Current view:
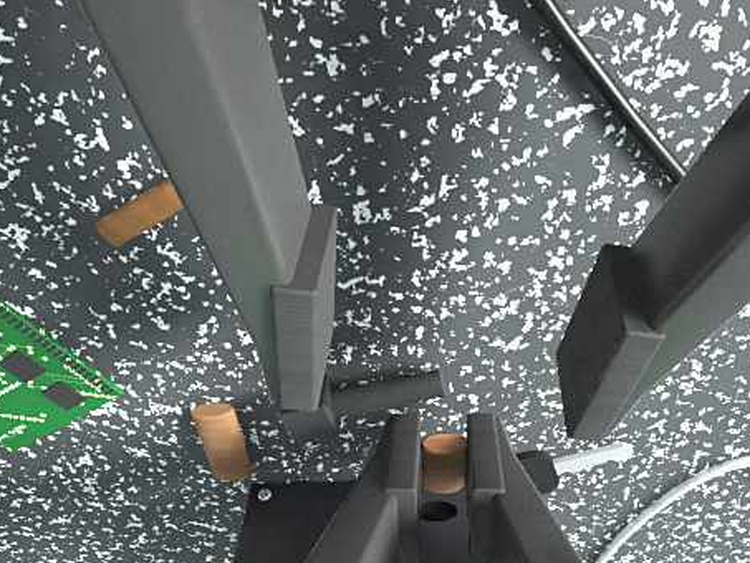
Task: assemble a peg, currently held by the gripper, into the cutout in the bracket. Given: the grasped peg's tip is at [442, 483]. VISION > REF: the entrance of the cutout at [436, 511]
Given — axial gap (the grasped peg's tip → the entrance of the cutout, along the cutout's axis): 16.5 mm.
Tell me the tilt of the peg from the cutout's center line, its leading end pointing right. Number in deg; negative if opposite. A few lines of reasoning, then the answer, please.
Leading end at [442, 483]
30 mm back along its center line: [444, 445]
If it were straight, that would be at [443, 419]
The difference has a component of 1.0 px right
At about 3.59 px/mm, that's 1.0 / 3.59 = 0.3 mm
Its rear end leans asin(0.3 / 30) = 1° that way, so its leading end points left
Final answer: -1

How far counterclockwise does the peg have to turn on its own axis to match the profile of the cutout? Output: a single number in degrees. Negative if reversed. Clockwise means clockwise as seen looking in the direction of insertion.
+3

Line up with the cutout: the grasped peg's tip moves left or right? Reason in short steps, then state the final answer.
Leading end at [442, 483], cutout at [436, 511]
Gap along the axis ≈ 16.5 mm
Pushed straight in, it lands at [442, 513]
Its miss has a component of 6.2 px right
Scale that way ≈ 3.01 px/mm
Offset = 6.2 / 3.01 = 2.1 mm
Final answer: Left

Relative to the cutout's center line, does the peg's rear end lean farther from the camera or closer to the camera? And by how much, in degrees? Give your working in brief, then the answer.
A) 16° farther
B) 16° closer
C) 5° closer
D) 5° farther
If it were straight, the peg would be seen about 36° from end-on
It's seen about 20° from end-on
Its rear end leans 36 - 20 = 16° closer to the camera, so its leading end points farther from the camera
Final answer: B

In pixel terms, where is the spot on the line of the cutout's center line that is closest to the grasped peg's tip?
[436, 481]
